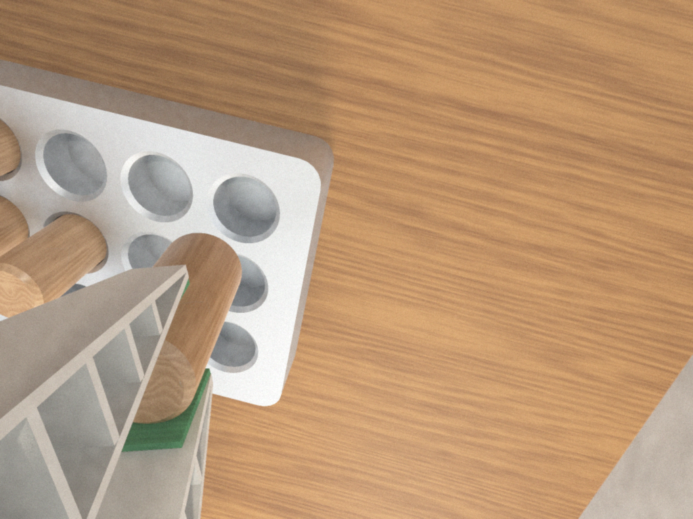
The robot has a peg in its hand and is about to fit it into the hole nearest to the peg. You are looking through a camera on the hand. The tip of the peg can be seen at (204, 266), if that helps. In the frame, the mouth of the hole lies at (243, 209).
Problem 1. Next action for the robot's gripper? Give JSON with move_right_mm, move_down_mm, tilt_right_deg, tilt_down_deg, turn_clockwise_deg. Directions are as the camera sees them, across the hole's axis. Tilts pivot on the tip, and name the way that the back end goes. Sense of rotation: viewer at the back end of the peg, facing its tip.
{"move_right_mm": -1.8, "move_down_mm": -0.3, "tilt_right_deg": -8, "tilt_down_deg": 4, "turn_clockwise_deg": 0}

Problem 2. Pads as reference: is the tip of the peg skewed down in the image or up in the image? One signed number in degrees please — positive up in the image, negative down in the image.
0
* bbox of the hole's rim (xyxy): [211, 178, 274, 238]
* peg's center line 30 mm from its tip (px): (176, 314)
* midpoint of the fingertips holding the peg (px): (174, 329)
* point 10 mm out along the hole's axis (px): (234, 219)
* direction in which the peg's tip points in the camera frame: [0.00, -0.41, 0.91]
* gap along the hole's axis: 45.2 mm
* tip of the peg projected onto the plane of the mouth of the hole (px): (247, 210)
